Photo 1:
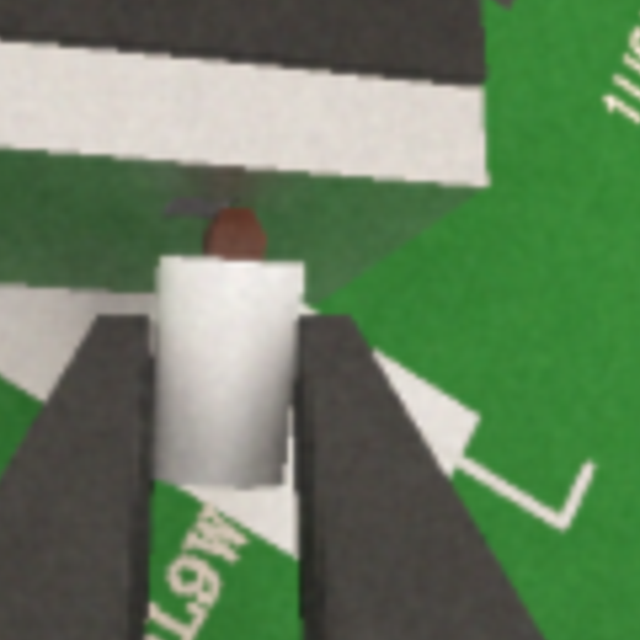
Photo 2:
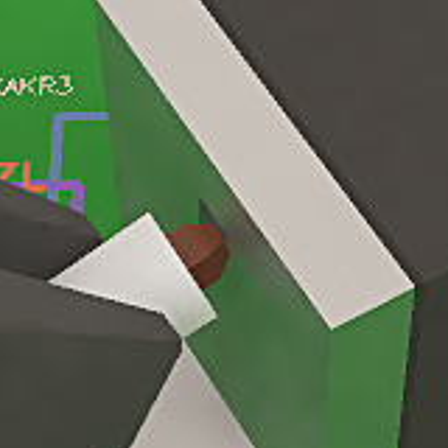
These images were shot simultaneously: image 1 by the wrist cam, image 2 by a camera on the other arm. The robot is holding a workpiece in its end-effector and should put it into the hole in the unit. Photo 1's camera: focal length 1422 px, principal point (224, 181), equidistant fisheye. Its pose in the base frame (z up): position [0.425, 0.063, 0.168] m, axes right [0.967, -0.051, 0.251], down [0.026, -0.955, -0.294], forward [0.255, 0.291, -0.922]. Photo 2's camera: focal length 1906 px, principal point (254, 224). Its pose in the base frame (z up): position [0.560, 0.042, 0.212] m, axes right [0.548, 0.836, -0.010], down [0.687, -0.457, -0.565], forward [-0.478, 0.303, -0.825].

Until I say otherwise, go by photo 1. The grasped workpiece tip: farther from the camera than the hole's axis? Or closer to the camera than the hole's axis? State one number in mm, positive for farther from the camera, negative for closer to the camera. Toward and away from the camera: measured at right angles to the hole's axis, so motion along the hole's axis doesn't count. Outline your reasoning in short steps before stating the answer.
Photo 1: tip at (235, 208), hole at (198, 208)
Photo 2: tip at (221, 238), hole at (212, 229)
Let g be the gap along the axis, d the offset away from photo 1's camera, and s the offset to the right in photo 1
s ≈ 3.6 mm
In photo 1 it looks 0.0 mm out along the axis: 0.96 g + 0.29 d = 0.0
In photo 2 it looks 1.3 mm across the axis (down is positive): 0.71 d + 0.7 s = 1.3
Solving: g = 0.5 mm, d = -1.7 mm
Answer: -1.7
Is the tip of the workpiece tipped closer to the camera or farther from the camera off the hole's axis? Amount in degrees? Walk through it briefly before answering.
If it were straight, the workpiece would be seen about 73° from end-on
It's seen about 88° from end-on
Its tail end leans 88 - 73 = 15° farther from the camera, so its tip points closer to the camera
Answer: 15° closer
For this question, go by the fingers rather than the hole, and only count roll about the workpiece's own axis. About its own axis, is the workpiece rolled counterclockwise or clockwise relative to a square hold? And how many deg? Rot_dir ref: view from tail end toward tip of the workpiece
11° clockwise
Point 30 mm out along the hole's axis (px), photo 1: (197, 521)
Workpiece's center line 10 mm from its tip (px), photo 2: (143, 290)
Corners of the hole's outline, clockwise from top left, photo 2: (198, 195), (224, 233), (226, 263), (200, 225)
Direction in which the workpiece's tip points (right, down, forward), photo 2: [0.83, -0.55, 0.05]
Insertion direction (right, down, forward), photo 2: [0.86, -0.42, 0.28]
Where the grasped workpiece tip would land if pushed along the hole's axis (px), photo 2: (225, 236)
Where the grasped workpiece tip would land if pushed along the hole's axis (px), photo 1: (235, 203)
